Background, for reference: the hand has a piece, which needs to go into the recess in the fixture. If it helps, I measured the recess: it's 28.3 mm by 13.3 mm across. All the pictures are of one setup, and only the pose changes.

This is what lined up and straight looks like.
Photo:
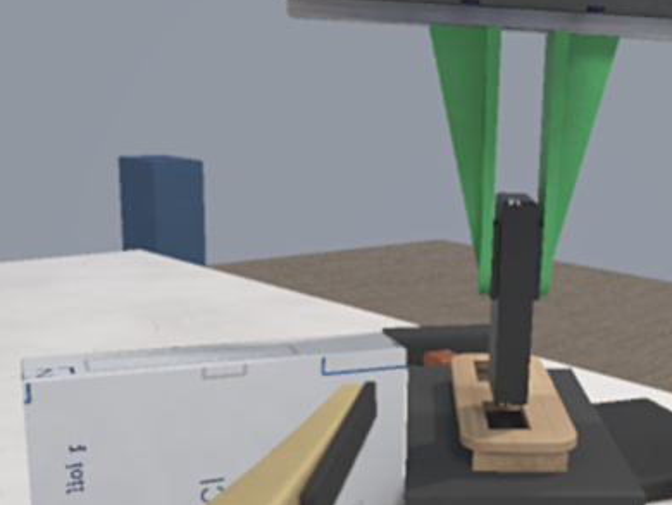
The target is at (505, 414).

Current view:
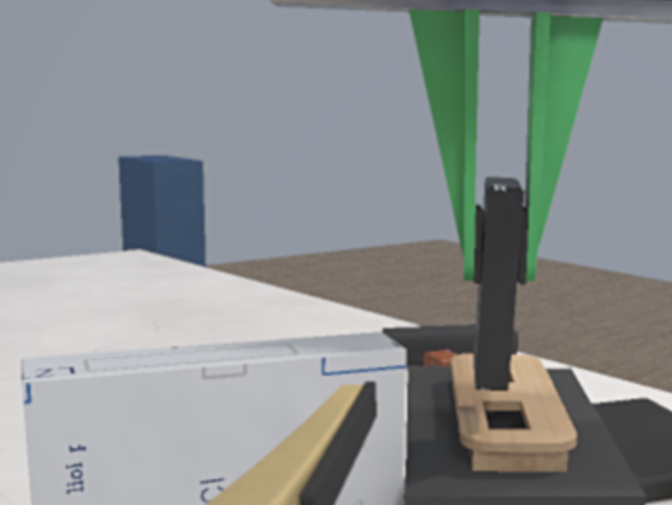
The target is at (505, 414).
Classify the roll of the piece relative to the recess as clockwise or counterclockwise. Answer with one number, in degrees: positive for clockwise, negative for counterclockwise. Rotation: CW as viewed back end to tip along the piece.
2

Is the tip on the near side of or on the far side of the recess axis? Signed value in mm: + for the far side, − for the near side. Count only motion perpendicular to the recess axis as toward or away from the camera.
1.0

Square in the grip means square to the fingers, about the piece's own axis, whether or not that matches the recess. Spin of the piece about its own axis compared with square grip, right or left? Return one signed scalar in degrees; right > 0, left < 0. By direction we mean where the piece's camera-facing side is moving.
0
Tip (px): (490, 378)
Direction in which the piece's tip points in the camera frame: [-0.08, 0.96, 0.26]

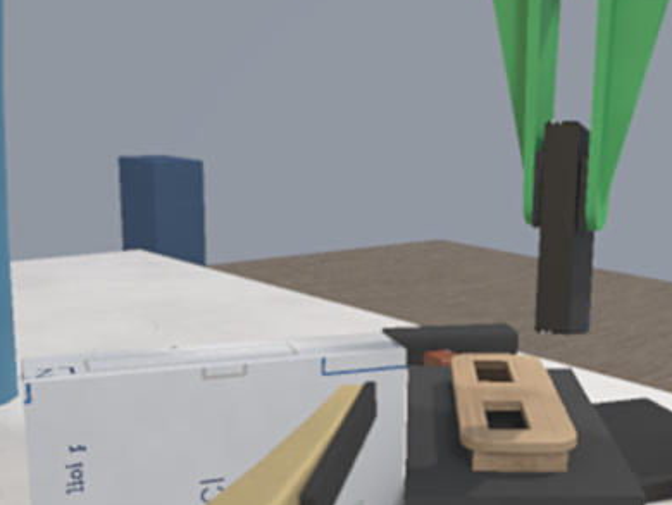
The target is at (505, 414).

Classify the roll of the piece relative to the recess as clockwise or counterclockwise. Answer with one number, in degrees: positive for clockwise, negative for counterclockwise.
25

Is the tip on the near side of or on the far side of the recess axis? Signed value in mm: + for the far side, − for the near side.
-7.0

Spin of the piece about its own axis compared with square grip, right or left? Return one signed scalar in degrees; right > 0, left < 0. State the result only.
0
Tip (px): (562, 333)
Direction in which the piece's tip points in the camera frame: [-0.05, 1.00, 0.02]

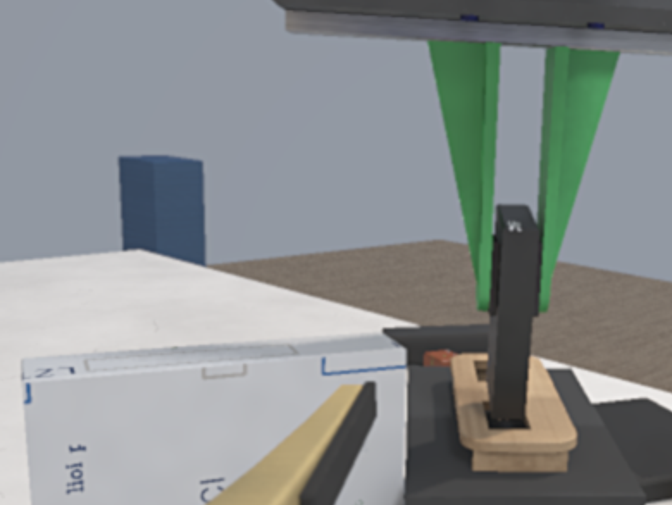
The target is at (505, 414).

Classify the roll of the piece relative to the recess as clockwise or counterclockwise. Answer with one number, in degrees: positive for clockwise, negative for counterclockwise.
0

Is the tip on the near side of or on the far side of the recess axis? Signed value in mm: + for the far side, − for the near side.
2.3

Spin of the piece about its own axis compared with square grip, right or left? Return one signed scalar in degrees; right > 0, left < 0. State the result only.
0
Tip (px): (505, 402)
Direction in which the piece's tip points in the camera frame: [-0.06, 0.92, 0.38]

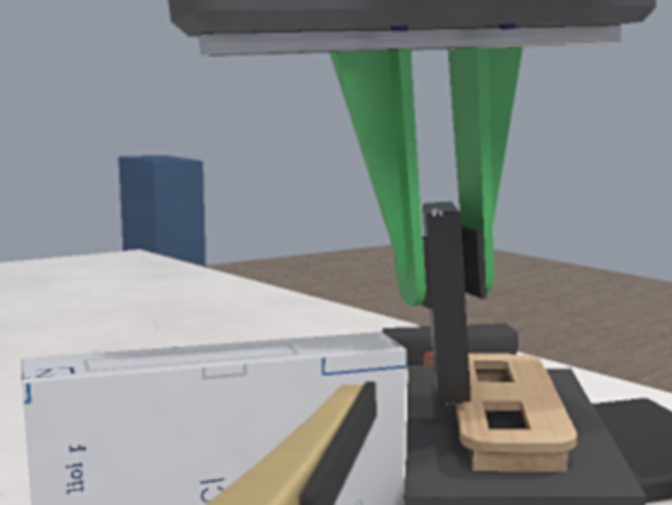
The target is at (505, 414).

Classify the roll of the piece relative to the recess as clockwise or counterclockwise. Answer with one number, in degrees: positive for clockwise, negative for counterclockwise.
-2

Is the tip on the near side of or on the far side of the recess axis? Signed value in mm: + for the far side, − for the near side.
16.1

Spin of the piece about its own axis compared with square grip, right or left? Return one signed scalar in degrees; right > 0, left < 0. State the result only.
-20
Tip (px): (452, 391)
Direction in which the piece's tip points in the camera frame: [0.04, 0.97, 0.26]

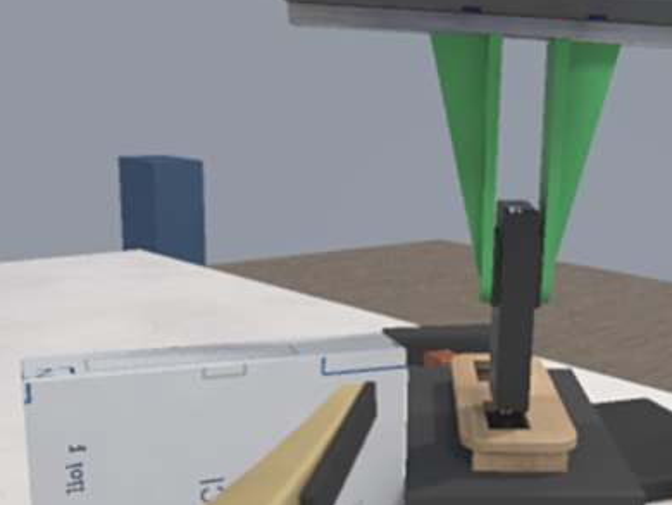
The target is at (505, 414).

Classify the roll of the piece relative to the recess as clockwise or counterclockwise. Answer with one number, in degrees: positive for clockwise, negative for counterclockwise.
0

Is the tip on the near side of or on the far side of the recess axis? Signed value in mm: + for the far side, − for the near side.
-0.8

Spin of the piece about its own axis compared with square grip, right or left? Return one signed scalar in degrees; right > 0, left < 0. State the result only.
0
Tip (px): (507, 400)
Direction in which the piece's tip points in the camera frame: [-0.05, 0.97, 0.23]

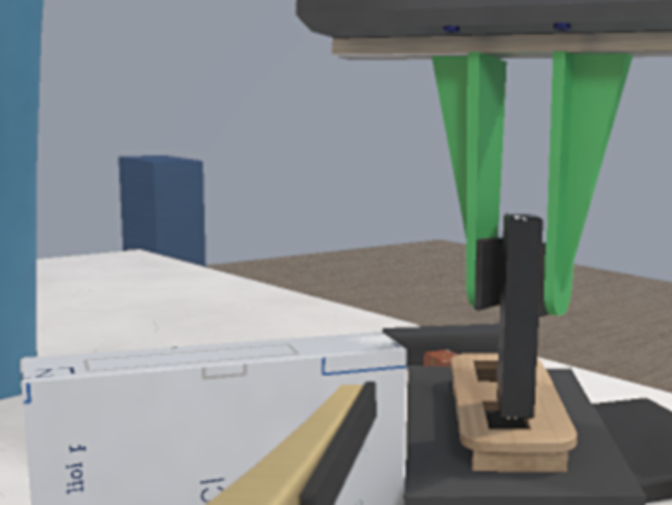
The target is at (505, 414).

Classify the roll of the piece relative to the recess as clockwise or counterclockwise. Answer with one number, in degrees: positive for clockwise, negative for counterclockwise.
2

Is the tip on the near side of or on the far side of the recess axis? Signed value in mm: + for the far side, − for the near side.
2.2

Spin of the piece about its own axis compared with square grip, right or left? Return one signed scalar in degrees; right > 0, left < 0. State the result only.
27
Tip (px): (514, 409)
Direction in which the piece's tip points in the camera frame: [-0.04, 0.99, 0.15]

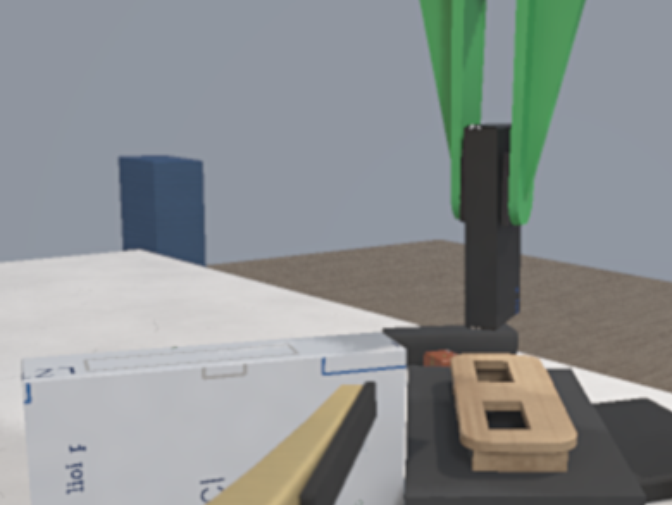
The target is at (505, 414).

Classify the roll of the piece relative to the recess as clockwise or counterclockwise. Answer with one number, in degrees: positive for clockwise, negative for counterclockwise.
23

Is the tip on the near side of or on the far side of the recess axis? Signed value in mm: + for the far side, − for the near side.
10.0

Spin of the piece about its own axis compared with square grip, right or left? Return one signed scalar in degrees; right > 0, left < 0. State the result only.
0
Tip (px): (493, 321)
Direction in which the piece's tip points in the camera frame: [-0.01, 0.97, 0.23]
